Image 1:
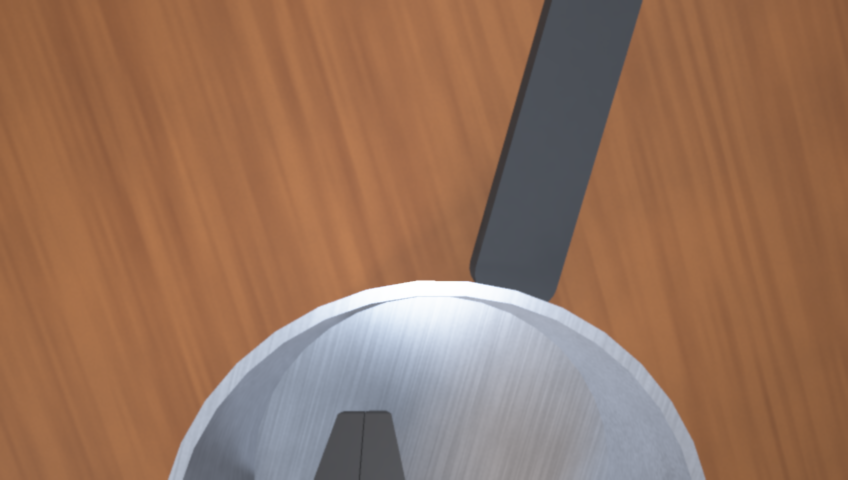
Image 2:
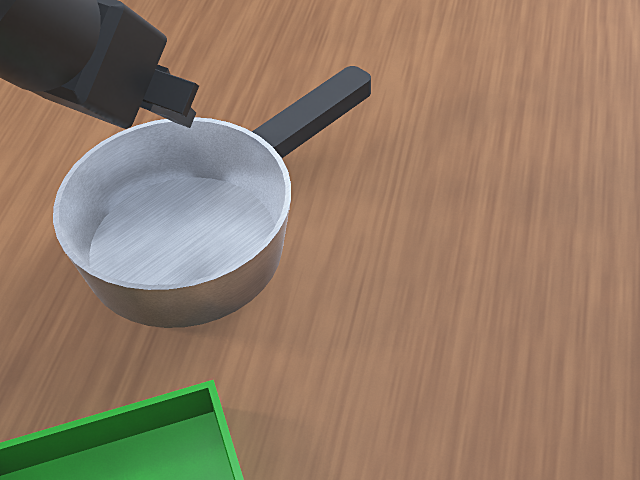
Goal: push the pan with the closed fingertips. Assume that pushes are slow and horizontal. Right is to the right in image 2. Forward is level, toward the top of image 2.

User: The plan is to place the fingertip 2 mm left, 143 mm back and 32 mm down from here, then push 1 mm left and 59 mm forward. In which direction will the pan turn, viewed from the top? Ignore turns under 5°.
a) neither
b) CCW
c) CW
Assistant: a
